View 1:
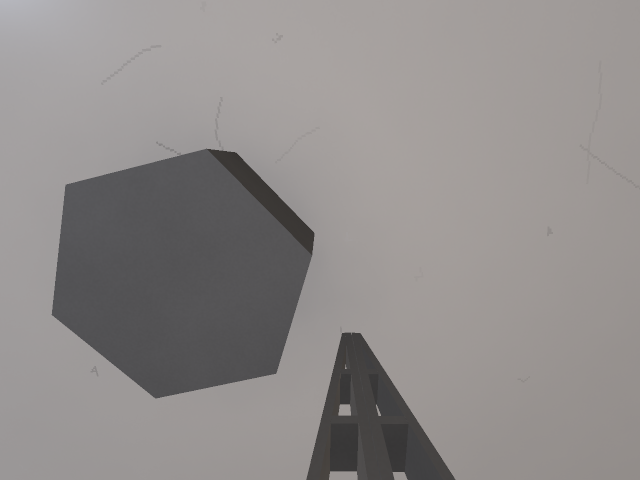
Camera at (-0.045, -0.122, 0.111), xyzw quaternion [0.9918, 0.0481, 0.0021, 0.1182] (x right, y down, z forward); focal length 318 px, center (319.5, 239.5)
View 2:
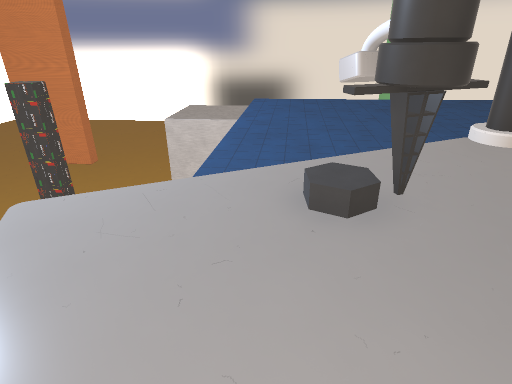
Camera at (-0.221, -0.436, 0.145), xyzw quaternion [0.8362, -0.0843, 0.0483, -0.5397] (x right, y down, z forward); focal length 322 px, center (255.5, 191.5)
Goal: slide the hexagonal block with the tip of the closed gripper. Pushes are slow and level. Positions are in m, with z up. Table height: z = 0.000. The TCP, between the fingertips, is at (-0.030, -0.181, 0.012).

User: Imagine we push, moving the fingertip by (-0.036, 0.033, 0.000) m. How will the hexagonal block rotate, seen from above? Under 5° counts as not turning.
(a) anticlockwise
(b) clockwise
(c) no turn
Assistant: a

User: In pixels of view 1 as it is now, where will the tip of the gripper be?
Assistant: (252, 237)
